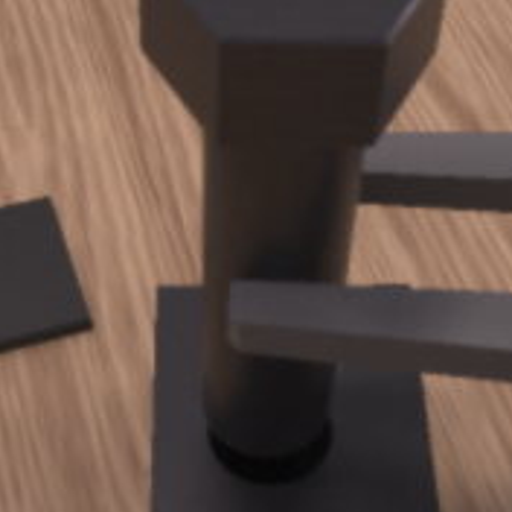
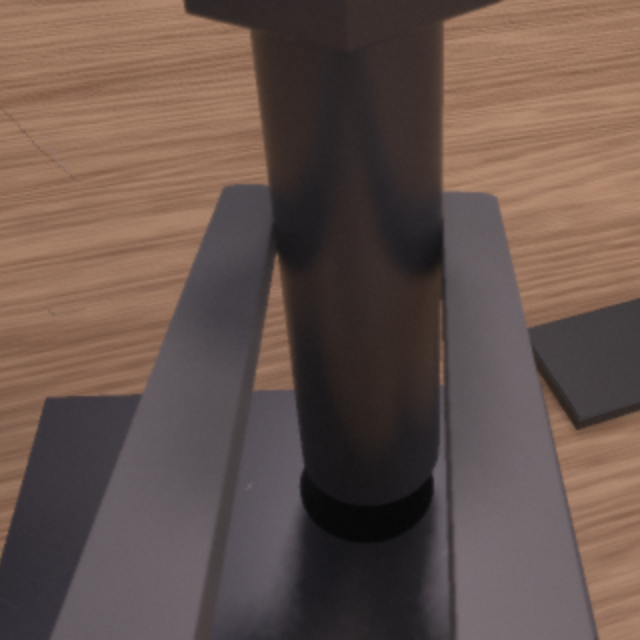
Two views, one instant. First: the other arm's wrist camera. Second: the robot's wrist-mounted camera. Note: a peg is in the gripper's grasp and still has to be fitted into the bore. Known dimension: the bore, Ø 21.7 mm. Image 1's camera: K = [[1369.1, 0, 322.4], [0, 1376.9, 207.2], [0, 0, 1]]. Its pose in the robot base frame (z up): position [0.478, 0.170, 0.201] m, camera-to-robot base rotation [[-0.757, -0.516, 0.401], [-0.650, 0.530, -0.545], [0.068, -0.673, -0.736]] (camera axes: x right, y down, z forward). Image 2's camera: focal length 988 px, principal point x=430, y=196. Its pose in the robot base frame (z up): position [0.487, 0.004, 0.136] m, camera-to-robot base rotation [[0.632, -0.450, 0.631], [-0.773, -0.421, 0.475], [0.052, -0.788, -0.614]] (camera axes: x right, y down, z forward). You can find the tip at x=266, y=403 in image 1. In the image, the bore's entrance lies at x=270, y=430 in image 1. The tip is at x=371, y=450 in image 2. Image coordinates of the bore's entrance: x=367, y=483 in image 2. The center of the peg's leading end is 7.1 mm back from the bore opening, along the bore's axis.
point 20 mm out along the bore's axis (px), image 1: x=275, y=360
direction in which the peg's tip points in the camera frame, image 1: [-0.07, 0.64, 0.77]
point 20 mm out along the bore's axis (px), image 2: x=368, y=401
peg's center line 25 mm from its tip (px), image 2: x=365, y=339
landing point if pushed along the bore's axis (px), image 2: x=370, y=478
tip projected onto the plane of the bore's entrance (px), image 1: x=264, y=427
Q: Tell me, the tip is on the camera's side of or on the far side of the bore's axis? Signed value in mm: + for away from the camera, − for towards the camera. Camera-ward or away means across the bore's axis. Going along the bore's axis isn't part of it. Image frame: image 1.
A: +0.5
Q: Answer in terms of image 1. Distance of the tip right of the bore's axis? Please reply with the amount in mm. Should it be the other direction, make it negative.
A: -1.0
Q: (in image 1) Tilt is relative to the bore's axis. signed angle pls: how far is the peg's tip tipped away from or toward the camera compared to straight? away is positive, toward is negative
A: +3°
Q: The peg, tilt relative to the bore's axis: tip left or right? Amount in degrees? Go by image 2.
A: 3 degrees right
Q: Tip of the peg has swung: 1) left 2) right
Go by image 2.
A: 2
